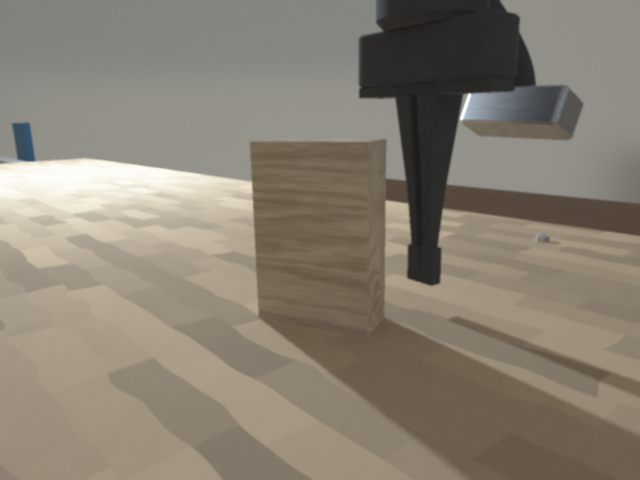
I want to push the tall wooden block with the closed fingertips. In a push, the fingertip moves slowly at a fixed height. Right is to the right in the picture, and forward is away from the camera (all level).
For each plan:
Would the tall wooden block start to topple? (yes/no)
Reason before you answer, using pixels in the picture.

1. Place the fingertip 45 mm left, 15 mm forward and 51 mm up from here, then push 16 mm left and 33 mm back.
Center of mass: (319, 232)
Path: (342, 190) to (315, 199)
The push is 67 mm up, and the edge of the base is 14 mm past the center of mass.
Tipping takes table friction over about 0.2, and most tables have more.
Answer: yes
